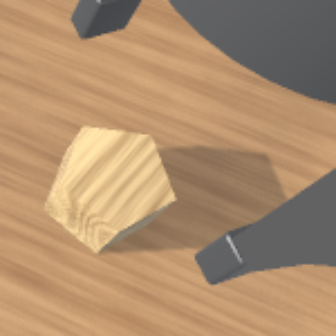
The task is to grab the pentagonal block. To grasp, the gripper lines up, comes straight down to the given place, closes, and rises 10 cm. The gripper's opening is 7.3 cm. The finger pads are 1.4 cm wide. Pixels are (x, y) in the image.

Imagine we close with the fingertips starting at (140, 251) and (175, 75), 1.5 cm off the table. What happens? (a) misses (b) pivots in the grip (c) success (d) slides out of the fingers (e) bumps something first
d
